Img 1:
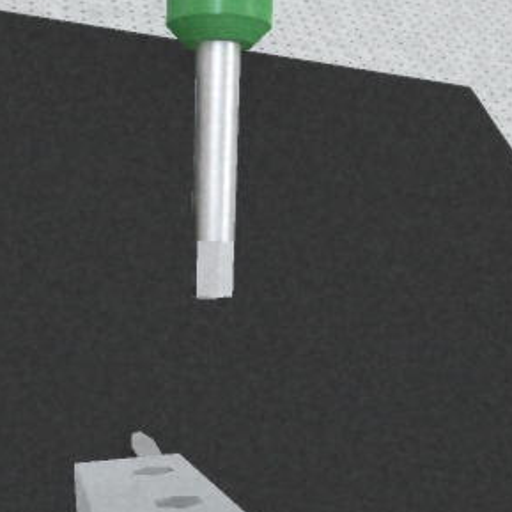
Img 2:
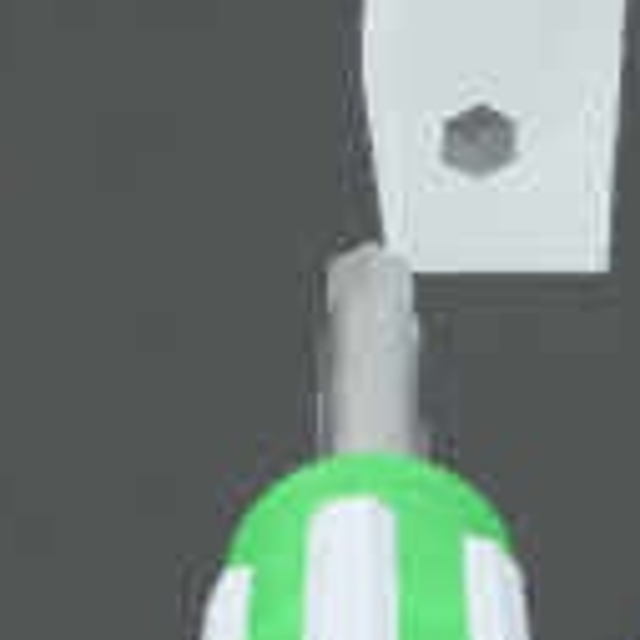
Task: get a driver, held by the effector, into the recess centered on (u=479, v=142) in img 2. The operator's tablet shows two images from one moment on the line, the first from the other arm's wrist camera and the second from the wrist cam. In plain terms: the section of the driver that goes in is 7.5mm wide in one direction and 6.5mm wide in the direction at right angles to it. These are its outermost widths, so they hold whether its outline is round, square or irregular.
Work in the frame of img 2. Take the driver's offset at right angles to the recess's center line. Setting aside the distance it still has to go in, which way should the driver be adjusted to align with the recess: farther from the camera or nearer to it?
Farther

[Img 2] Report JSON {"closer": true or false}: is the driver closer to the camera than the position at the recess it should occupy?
{"closer": true}

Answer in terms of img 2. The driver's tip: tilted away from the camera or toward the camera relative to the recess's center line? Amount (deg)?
away, 6°

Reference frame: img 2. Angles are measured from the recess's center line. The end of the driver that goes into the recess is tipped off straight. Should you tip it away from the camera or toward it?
toward

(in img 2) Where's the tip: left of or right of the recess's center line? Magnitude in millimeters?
left, 11.4 mm

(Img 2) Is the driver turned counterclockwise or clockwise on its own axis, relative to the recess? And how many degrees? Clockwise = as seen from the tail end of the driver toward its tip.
counterclockwise, 1°

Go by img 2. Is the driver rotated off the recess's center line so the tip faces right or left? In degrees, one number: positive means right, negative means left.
2

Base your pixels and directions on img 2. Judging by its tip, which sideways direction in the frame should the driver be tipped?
Left
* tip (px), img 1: [211, 298]
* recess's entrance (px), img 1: [152, 470]
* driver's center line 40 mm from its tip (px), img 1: [217, 62]
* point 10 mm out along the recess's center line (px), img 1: [148, 414]
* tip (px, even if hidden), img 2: [370, 282]
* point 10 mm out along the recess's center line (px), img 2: [491, 191]
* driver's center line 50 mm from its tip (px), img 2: [371, 621]
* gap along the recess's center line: 29.9 mm
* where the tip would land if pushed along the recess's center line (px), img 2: [351, 123]
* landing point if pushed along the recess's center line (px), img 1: [220, 466]
